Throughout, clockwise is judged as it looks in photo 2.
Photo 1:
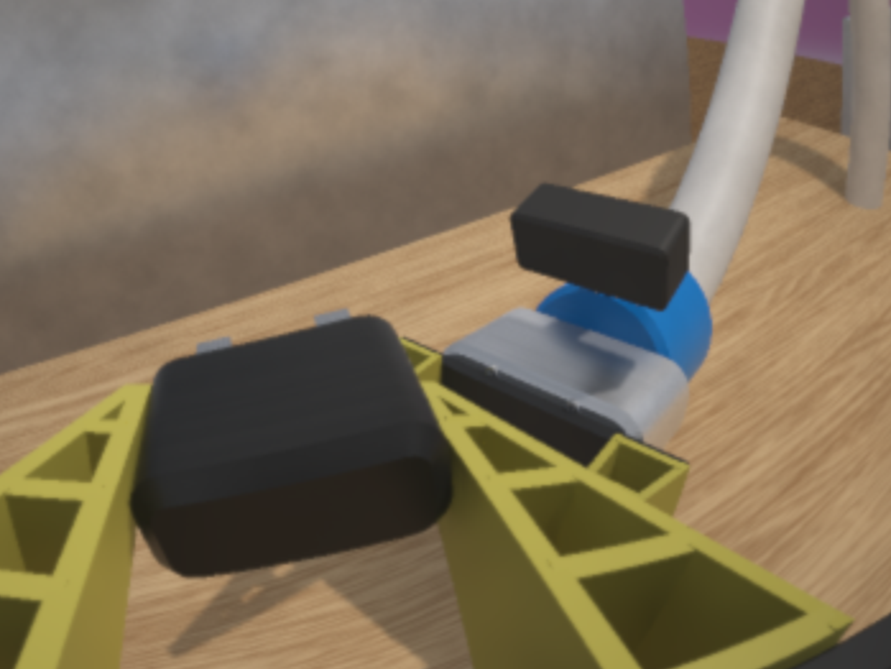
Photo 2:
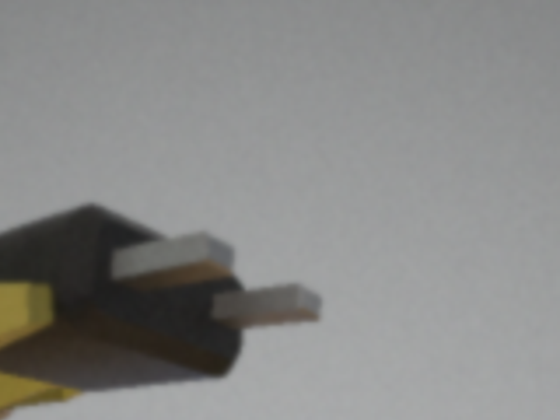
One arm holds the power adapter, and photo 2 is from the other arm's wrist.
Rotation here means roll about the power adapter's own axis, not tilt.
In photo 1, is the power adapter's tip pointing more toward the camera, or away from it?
Away
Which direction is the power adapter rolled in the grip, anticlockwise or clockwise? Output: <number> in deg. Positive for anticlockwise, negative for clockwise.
-15
